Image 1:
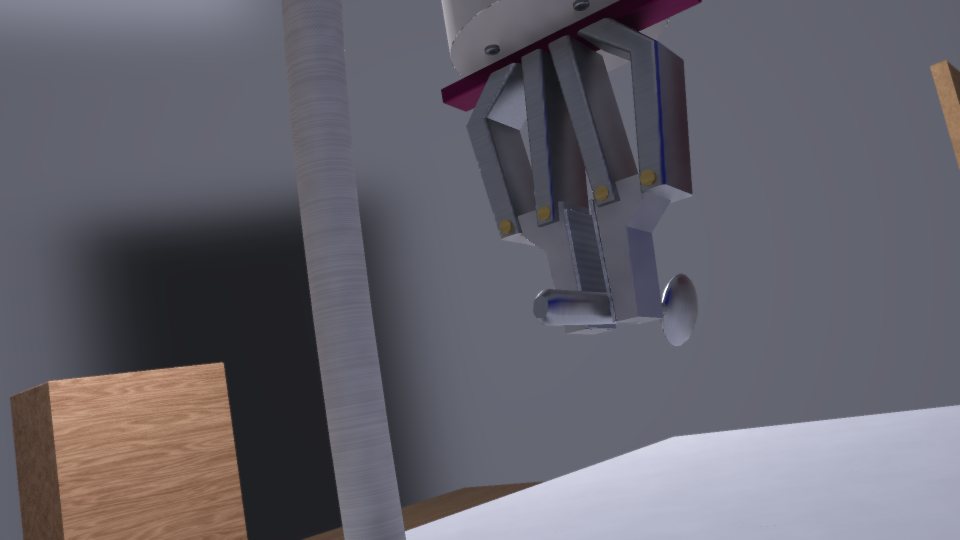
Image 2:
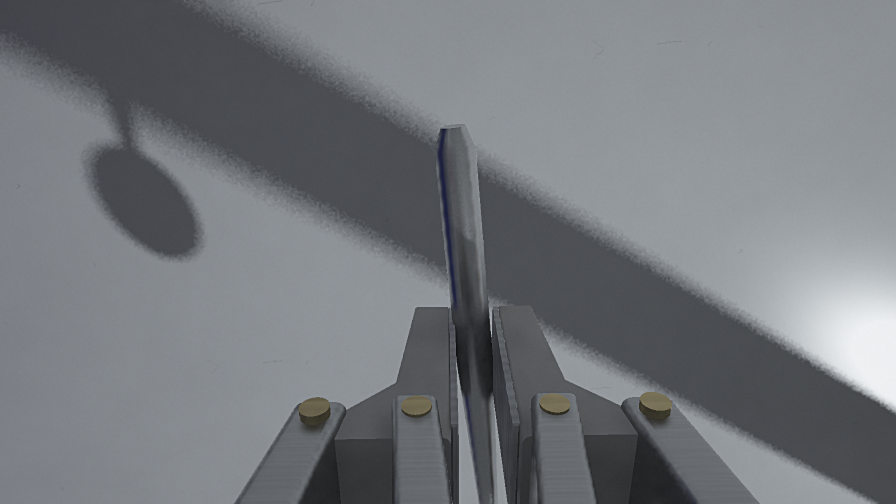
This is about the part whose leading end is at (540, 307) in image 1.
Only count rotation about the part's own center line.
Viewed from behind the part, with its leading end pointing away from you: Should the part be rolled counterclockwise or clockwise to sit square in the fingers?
clockwise

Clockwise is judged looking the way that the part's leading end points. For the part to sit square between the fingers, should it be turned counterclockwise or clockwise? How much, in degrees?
17.2° clockwise
